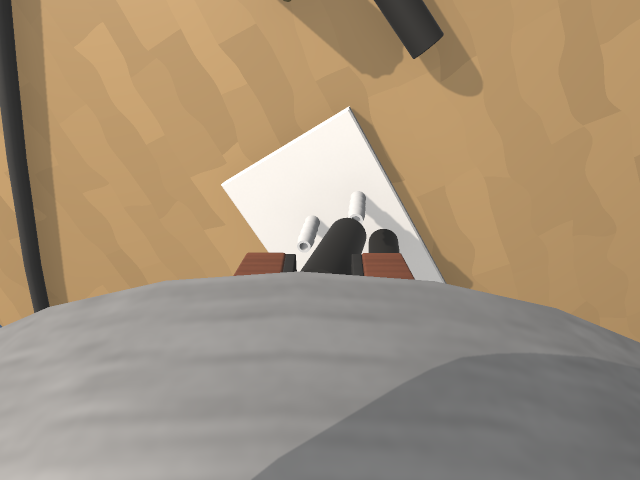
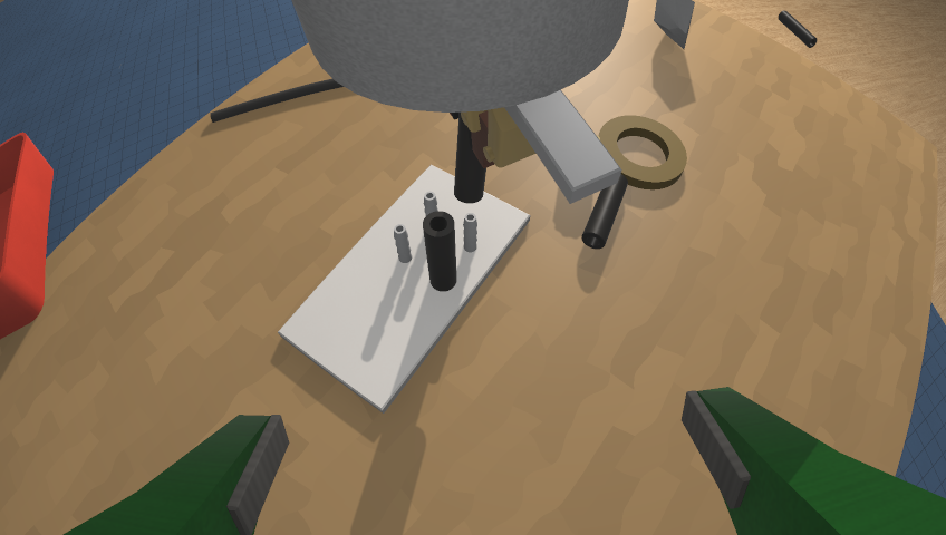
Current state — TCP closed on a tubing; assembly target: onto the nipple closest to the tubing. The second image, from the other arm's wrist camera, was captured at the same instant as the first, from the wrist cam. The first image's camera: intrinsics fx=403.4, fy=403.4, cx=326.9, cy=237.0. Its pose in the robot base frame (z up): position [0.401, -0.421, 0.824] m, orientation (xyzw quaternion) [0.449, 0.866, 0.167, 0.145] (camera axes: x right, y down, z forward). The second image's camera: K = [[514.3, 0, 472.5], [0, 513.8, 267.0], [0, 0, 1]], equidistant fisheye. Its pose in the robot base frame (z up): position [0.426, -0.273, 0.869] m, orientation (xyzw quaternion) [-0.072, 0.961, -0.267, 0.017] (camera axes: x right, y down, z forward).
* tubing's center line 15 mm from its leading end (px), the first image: (339, 252)
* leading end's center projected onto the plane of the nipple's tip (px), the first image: (349, 219)
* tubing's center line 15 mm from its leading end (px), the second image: (471, 164)
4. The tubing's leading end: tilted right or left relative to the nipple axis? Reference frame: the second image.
left
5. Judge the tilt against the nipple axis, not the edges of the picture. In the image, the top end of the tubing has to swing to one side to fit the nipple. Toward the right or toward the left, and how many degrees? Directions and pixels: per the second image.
Toward the left, 4°
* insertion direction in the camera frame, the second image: [-0.01, 0.51, 0.86]
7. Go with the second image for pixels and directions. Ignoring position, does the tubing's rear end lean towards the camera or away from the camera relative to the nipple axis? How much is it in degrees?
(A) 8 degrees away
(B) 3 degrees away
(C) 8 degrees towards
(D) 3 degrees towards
A
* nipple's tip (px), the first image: (355, 220)
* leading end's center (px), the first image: (347, 235)
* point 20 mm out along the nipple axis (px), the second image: (470, 185)
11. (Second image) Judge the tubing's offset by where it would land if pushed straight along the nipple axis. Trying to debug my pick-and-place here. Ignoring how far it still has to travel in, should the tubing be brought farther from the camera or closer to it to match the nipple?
Closer
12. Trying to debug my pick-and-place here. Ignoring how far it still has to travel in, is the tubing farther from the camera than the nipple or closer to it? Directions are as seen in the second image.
Farther
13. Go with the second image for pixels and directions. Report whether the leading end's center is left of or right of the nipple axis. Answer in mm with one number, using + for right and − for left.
-1
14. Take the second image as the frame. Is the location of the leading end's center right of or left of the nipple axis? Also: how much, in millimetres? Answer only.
1 mm left
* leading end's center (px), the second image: (468, 193)
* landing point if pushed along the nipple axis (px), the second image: (468, 213)
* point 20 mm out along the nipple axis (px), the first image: (353, 247)
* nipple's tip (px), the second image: (470, 217)
